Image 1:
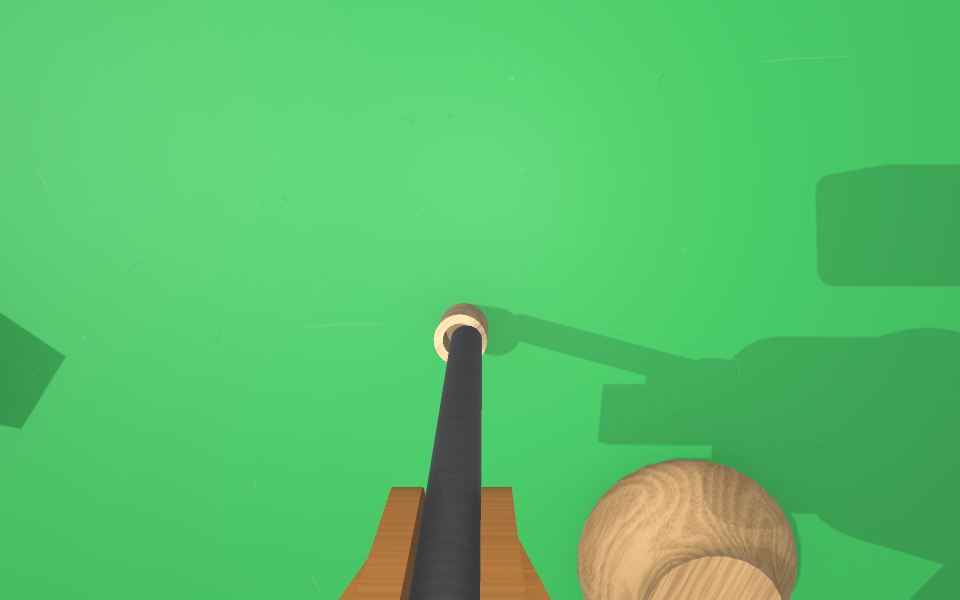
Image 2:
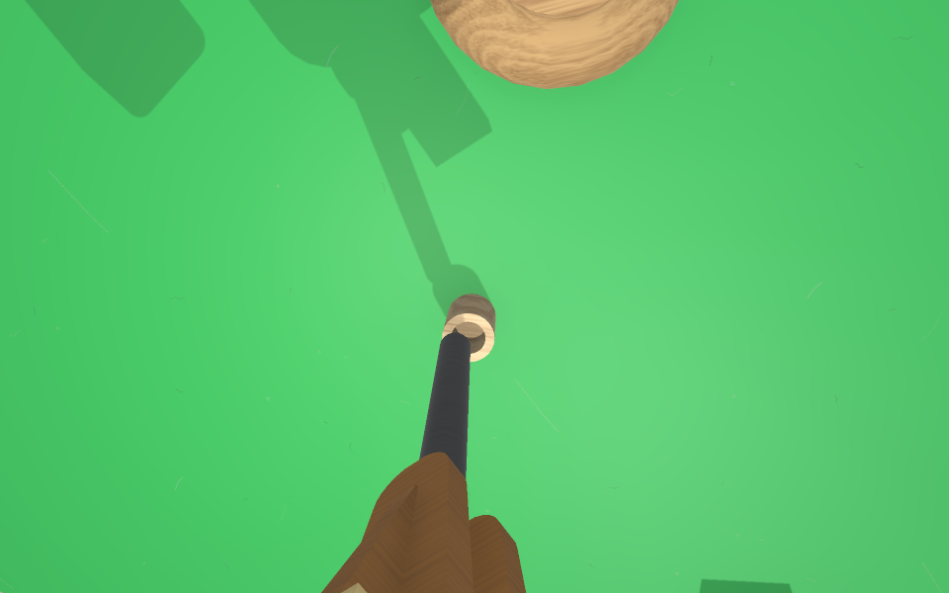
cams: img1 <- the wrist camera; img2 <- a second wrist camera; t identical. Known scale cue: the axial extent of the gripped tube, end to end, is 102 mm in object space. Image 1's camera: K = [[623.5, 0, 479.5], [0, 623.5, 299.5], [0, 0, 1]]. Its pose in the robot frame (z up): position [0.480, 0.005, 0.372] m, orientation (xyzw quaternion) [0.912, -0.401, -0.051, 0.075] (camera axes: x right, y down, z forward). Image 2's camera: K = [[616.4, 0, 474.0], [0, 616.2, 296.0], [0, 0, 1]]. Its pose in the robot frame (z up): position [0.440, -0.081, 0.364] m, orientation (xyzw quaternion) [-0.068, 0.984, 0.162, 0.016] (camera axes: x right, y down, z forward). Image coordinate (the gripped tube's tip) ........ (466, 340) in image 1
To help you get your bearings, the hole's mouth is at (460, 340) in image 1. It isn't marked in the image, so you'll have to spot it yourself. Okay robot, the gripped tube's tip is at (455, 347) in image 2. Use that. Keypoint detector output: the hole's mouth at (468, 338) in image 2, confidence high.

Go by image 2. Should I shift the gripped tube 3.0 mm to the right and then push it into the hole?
Not yet. Tilt the gripped tube's back end 2.0° to the left and 4.3° away from the viewer, pivoting on its tip. Then make that move, and push it straight in.
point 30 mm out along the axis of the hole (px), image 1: (451, 372)
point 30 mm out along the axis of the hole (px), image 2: (460, 386)
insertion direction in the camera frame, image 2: [0.05, -0.32, 0.95]
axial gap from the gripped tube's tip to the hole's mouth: 8.1 mm
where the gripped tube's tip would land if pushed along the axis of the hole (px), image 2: (457, 335)
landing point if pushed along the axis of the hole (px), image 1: (468, 333)
